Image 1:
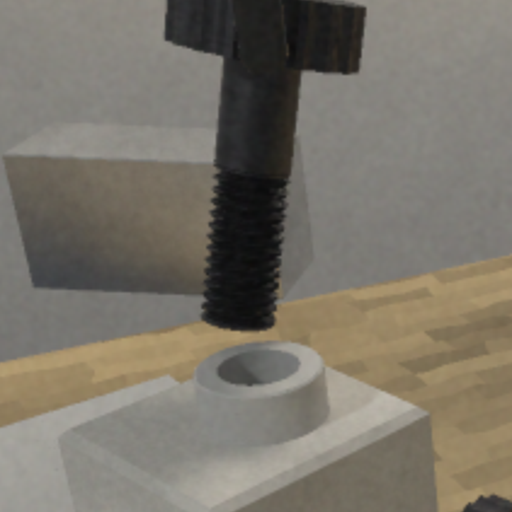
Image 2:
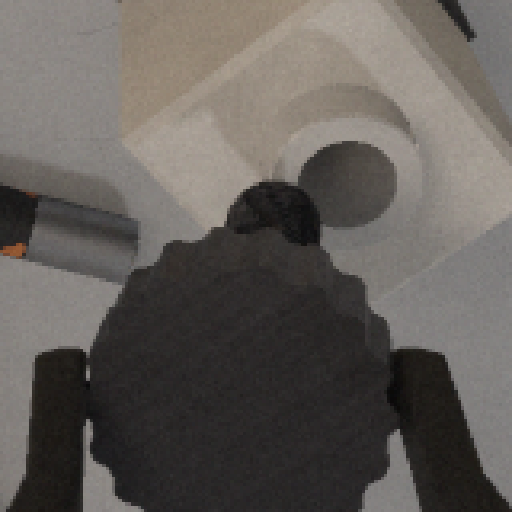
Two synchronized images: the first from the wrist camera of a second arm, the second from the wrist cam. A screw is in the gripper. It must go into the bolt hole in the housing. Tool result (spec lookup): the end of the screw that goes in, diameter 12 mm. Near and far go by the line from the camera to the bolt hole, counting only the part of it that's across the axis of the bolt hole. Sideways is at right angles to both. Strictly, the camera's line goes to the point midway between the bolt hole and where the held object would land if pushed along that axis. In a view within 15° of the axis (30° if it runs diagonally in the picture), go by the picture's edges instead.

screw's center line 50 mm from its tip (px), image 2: (239, 397)
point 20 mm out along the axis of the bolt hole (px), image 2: (371, 272)
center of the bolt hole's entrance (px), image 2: (346, 185)

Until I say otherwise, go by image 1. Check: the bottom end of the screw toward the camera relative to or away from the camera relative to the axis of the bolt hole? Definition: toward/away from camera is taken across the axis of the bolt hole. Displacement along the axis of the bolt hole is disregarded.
away

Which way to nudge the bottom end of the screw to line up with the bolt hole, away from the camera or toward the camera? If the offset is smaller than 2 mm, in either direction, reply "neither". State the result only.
toward
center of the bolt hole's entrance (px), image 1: (258, 367)
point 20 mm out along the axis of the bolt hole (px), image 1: (241, 251)
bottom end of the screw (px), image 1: (237, 322)

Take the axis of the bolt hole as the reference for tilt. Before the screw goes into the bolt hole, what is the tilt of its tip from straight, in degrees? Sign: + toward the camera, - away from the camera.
+8.4°

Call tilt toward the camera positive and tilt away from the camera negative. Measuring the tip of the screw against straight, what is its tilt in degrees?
+8.4°
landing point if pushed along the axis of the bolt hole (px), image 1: (241, 343)
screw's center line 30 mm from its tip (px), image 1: (255, 140)

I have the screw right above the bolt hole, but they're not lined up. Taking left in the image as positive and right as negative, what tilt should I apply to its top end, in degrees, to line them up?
13.1°

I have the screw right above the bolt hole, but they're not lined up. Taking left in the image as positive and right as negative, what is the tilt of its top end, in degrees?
-13.1°
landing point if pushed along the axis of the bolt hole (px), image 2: (271, 207)
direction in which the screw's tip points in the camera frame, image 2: [0.17, -0.26, 0.95]
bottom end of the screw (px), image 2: (274, 223)

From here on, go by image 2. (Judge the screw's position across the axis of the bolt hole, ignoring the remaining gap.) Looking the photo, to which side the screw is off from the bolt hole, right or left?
Left

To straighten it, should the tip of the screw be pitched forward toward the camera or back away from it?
The tip should be pitched forward toward the camera.

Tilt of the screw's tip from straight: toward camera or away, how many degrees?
Away, 14.2°
